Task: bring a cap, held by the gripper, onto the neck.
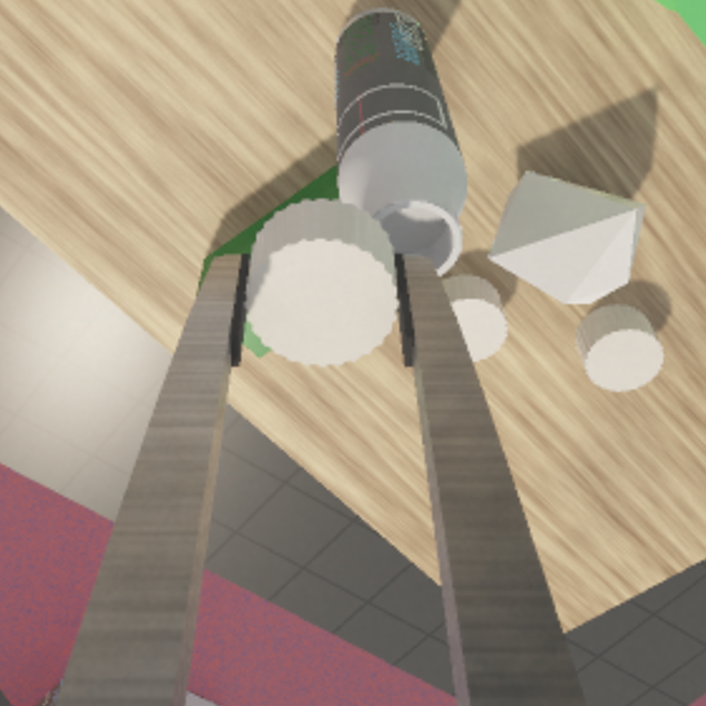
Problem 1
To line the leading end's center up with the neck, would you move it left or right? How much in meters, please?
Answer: 0.0171 m right
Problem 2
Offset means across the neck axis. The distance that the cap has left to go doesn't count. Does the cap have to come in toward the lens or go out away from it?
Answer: out
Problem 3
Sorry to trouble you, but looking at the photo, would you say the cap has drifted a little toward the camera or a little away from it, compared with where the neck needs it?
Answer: toward
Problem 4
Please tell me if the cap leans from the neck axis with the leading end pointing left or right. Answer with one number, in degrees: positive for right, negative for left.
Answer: 1
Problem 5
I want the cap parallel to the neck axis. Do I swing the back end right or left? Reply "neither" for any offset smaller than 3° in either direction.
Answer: neither
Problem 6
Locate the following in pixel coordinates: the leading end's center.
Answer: (322, 260)
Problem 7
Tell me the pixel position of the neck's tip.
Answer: (412, 243)
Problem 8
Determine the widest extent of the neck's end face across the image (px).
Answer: 101
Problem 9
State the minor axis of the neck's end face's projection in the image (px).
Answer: 85
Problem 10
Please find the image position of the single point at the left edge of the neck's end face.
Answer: (361, 246)
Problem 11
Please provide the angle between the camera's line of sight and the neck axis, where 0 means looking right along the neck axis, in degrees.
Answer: 34
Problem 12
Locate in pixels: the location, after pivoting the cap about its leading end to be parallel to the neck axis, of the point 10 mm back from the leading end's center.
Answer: (322, 294)
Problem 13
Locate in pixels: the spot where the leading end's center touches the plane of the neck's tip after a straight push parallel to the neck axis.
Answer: (322, 229)
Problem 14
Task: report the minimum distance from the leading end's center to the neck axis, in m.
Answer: 0.0177
